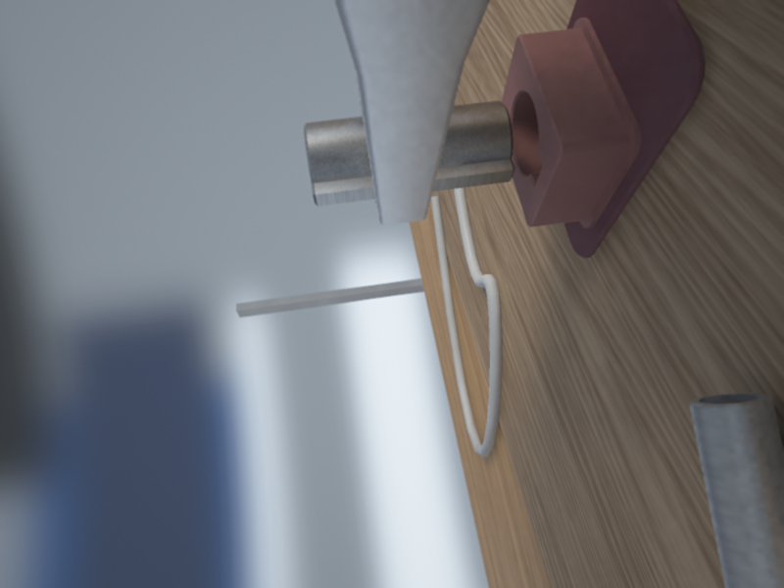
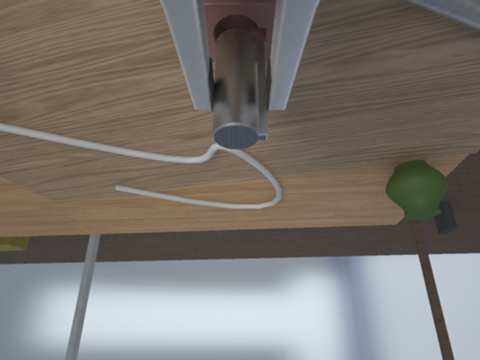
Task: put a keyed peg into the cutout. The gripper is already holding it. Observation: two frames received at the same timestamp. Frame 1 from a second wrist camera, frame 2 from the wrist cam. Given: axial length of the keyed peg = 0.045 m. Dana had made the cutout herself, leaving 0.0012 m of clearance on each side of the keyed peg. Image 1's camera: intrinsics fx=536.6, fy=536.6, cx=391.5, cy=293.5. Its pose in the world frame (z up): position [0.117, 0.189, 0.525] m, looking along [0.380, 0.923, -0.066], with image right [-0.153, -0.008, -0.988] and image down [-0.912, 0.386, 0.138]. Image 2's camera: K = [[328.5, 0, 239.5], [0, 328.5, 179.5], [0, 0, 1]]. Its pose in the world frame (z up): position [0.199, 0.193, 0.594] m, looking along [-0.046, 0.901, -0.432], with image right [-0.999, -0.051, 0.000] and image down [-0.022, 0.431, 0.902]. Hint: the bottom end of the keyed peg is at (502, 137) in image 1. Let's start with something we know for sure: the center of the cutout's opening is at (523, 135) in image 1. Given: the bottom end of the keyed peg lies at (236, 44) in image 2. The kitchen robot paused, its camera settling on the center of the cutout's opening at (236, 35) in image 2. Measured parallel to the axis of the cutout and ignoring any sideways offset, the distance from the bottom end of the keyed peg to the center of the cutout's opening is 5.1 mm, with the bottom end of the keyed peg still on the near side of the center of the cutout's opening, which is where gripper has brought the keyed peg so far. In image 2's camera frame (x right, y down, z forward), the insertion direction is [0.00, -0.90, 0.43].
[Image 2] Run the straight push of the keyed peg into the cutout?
Yes. It's lined up and straight, so push it straight in.
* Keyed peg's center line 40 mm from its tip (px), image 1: (332, 158)
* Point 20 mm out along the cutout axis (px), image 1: (439, 145)
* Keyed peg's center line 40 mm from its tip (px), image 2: (236, 125)
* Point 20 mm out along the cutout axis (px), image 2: (236, 72)
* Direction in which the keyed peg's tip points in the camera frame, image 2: [0.00, -0.90, 0.43]
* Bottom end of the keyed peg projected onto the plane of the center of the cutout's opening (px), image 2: (236, 35)
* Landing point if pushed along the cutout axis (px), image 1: (523, 135)
